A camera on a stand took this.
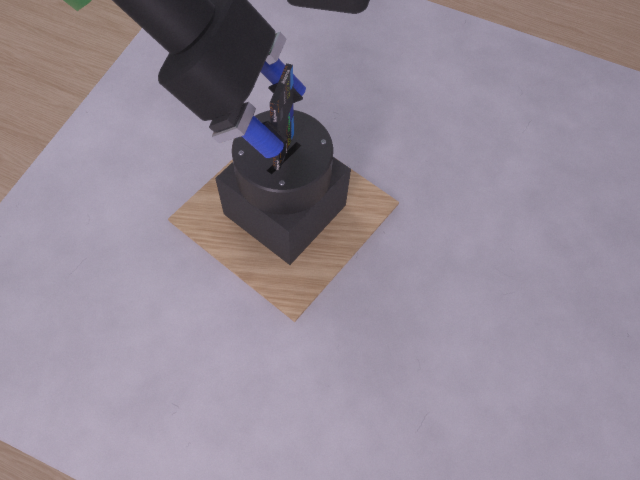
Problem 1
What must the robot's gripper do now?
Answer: Roll the gripped plate 23° clockwise, as seen from its top. Then push it straight in.
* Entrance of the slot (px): [284, 157]
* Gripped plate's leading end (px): [284, 151]
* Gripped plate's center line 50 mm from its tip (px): [282, 110]
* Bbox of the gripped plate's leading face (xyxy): [273, 132, 293, 170]
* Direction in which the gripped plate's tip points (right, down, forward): [-0.03, 0.45, 0.89]
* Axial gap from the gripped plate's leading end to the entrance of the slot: 9.2 mm
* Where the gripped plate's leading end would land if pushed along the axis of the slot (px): [284, 157]
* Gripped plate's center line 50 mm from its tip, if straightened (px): [282, 110]
